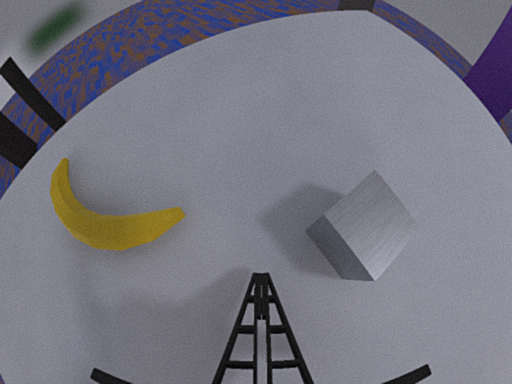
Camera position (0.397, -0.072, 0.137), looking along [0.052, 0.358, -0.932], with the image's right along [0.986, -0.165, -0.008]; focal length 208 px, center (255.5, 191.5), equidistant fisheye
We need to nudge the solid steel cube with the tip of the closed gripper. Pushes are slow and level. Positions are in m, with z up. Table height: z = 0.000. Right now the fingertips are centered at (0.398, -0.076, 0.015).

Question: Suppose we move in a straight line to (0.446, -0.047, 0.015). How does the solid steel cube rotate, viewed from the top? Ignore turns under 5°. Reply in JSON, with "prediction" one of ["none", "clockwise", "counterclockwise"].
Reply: {"prediction": "clockwise"}

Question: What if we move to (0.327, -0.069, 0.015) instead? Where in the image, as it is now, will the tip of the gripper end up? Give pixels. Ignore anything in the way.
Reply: (147, 275)

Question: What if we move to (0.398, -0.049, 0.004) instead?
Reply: (253, 233)
